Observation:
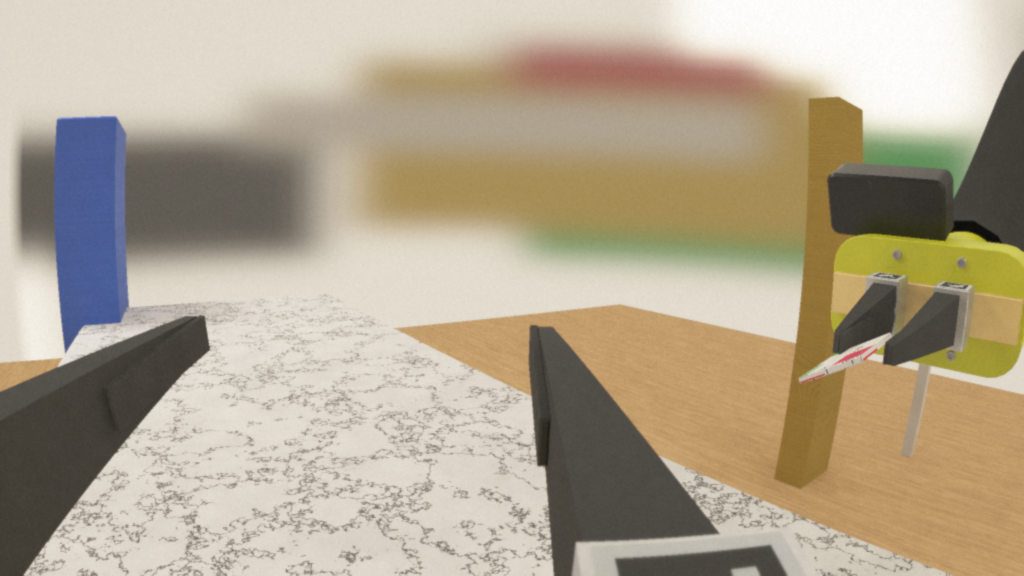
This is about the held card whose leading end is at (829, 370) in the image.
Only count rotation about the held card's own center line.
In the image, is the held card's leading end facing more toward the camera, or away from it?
toward
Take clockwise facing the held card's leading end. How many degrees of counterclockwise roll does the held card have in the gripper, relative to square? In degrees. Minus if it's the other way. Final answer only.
29.5
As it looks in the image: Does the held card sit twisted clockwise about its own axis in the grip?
no
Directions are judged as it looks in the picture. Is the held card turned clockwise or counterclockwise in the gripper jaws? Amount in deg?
29.5° counterclockwise
